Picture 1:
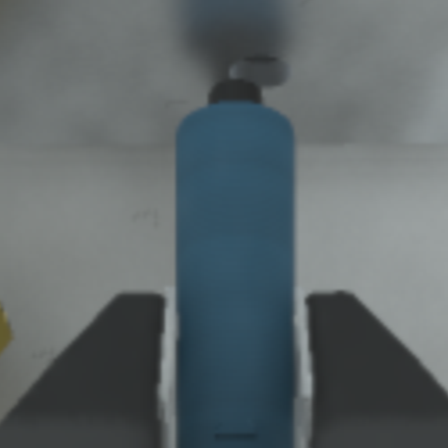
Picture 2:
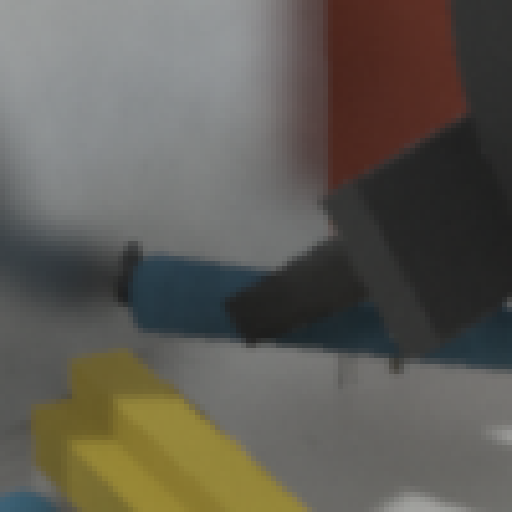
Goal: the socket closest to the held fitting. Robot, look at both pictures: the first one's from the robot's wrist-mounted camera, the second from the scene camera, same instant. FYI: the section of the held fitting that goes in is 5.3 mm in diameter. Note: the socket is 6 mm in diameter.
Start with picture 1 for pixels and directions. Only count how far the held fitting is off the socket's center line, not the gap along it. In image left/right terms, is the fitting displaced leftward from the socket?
Yes
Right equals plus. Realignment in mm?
2.5 mm
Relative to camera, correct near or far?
Near
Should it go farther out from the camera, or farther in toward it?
Farther in toward the camera, 3.3 mm.
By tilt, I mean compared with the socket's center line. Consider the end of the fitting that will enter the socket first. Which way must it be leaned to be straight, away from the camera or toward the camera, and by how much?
Toward the camera, 5°
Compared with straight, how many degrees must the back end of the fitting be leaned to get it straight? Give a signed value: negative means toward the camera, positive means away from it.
+5°
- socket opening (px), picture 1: (261, 72)
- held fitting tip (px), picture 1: (235, 93)
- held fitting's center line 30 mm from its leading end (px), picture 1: (235, 376)
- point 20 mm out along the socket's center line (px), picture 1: (264, 264)
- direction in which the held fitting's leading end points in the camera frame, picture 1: [0.00, -0.75, 0.66]
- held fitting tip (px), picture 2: (124, 289)
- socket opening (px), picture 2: (131, 261)
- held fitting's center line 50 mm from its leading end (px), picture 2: (424, 328)
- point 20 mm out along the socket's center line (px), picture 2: (248, 286)
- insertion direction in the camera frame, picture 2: [-0.83, -0.24, 0.51]
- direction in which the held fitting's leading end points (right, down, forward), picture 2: [-0.82, -0.16, 0.55]
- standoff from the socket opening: 0.4 mm
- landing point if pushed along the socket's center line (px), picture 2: (121, 288)
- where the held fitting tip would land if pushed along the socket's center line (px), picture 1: (235, 90)
